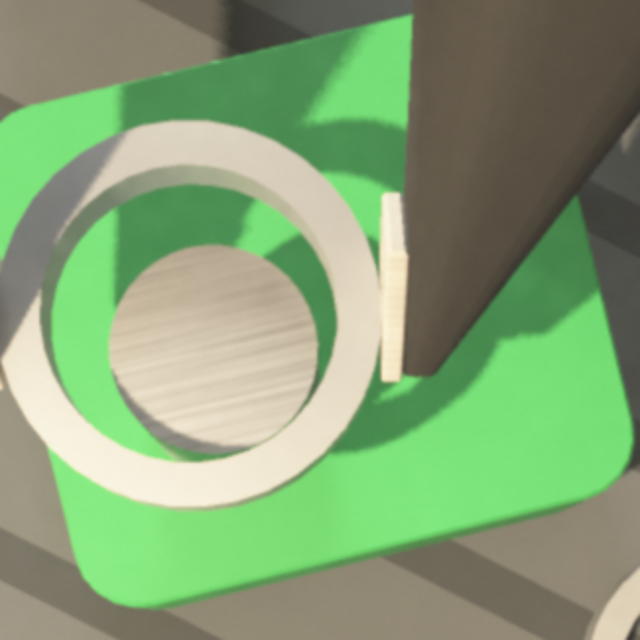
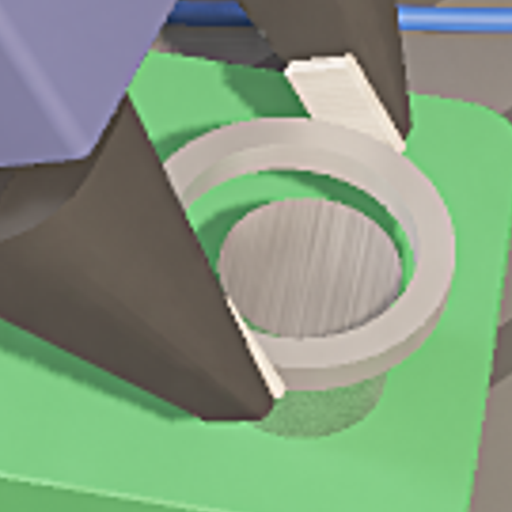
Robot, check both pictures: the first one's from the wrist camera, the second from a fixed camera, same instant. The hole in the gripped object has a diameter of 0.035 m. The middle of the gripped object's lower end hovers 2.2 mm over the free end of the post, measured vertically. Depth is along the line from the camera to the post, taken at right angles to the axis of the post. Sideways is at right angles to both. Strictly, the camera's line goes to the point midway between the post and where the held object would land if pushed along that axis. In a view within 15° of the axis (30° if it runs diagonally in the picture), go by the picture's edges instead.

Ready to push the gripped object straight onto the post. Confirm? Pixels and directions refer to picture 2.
Yes. It's lined up and straight, so guide it straight on.
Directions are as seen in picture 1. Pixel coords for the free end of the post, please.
(213, 349)
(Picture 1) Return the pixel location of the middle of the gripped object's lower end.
(195, 327)
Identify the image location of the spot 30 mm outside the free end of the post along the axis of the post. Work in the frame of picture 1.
(179, 266)
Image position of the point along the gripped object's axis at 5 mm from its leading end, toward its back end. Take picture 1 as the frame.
(189, 314)
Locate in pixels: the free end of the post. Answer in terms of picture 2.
(310, 268)
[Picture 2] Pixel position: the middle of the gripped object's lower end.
(291, 264)
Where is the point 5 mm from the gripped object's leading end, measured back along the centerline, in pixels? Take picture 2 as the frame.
(294, 241)
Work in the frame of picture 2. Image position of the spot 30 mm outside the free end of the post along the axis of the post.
(326, 130)
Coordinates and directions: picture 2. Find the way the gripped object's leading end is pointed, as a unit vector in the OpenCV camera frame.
[-0.05, 0.63, 0.78]
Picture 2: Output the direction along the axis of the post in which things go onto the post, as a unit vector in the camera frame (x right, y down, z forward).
[-0.05, 0.63, 0.78]
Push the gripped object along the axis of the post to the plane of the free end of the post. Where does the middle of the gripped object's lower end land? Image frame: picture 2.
(290, 273)
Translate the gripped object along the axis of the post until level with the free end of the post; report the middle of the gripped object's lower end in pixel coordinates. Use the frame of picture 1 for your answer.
(197, 332)
